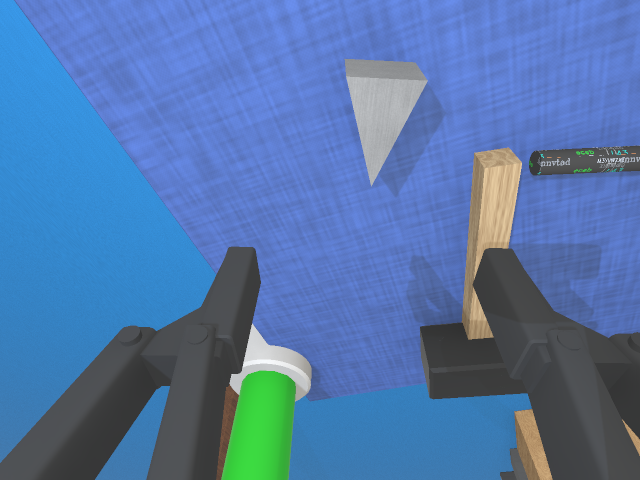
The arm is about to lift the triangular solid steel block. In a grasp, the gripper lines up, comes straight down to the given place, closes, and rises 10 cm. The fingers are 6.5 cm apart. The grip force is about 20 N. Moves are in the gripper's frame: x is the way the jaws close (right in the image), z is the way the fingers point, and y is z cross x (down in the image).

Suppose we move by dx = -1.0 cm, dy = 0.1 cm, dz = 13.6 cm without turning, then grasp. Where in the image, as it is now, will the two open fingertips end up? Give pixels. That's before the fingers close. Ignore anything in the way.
(279, 109) and (389, 109)

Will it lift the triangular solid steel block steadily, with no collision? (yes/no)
no

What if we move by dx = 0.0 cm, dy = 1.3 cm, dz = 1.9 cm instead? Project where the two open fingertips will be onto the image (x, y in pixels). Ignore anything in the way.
(271, 255) and (452, 256)
